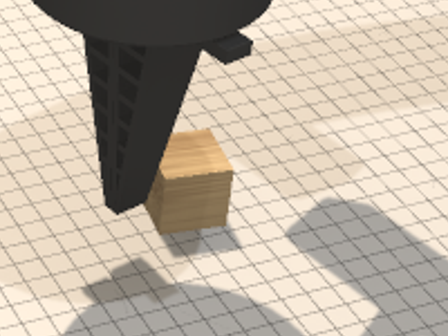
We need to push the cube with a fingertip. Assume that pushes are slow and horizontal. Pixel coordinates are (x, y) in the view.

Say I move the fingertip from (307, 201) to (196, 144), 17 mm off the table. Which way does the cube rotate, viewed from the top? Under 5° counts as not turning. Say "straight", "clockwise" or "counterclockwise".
counterclockwise
